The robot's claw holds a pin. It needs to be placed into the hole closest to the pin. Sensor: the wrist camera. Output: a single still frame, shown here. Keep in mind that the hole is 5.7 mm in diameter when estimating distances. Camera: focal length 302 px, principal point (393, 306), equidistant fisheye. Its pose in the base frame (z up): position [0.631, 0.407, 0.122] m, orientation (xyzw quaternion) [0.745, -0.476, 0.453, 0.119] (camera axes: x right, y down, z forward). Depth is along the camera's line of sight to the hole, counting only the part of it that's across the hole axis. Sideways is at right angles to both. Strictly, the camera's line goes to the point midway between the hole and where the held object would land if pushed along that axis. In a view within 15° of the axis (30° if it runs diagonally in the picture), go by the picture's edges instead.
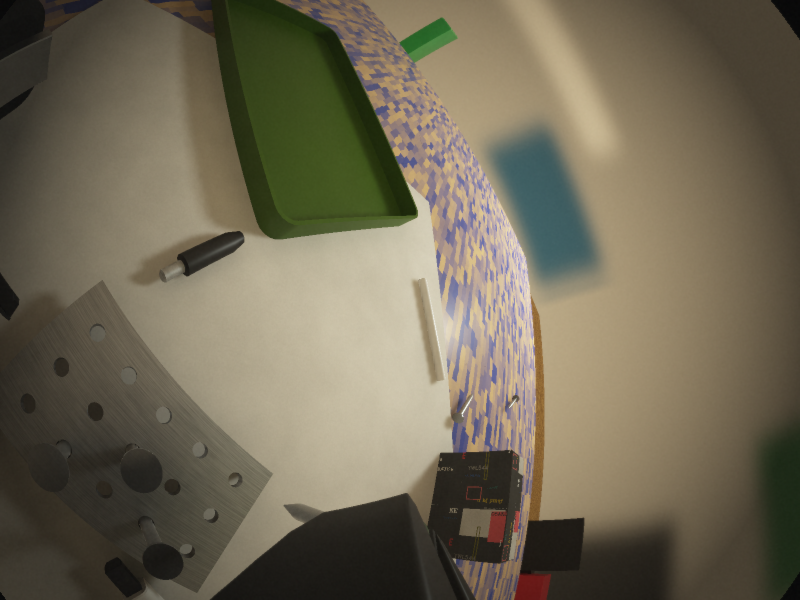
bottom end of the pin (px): (284, 505)
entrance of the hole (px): (235, 479)
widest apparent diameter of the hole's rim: 15 px
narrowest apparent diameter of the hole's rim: 14 px
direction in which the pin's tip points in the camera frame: [-0.78, 0.26, 0.56]
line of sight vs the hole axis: 25.4 degrees
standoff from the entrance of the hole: 32 mm
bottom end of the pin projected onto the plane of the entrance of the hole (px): (238, 483)
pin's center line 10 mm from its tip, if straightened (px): (305, 514)
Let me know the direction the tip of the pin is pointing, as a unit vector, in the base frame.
[0.00, -0.01, -1.00]
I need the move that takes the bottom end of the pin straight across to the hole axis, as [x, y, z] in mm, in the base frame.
[1.1, 1.5, 0.0]
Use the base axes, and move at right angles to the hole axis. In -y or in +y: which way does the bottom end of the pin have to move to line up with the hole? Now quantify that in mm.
+y, 1 mm
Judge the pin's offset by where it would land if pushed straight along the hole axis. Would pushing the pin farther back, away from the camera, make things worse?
Yes
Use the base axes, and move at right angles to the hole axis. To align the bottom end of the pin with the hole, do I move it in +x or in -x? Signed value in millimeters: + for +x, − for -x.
1
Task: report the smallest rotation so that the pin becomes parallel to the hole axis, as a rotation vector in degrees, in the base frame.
[0, 0, 0]
